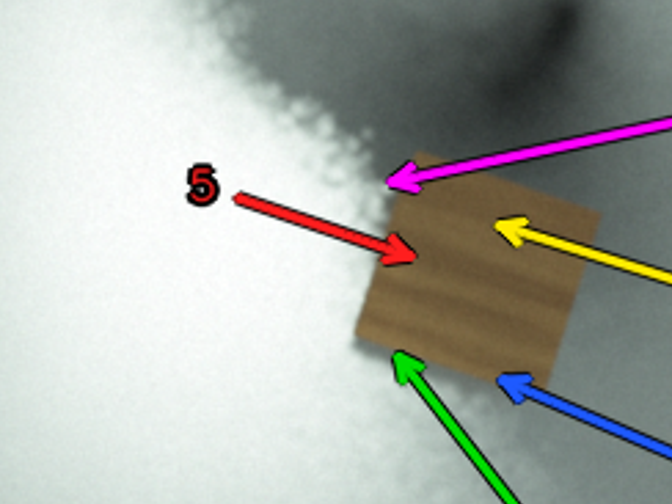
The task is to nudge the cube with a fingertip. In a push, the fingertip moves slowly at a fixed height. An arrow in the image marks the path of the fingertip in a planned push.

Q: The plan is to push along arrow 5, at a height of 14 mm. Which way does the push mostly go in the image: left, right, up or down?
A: right

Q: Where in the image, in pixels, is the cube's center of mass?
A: (470, 277)

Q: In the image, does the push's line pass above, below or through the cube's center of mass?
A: Through it

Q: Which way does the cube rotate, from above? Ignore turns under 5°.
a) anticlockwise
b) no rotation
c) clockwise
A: b
